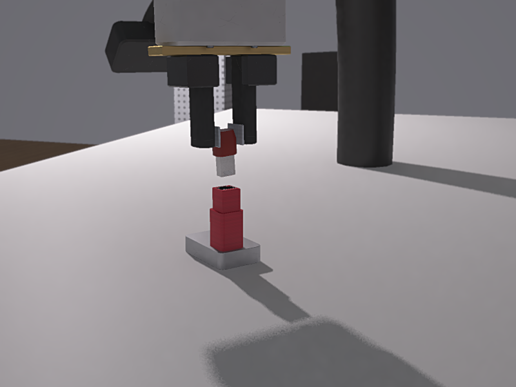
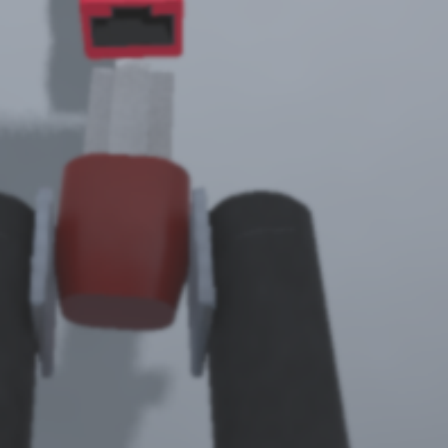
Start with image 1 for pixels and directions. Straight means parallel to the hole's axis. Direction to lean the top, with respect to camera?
Away from the camera.
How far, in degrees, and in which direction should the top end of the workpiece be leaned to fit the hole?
3° to the right
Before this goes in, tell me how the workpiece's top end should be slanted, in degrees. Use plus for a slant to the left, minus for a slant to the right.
-3°
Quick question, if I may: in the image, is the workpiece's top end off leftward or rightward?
It is off 3° leftward.
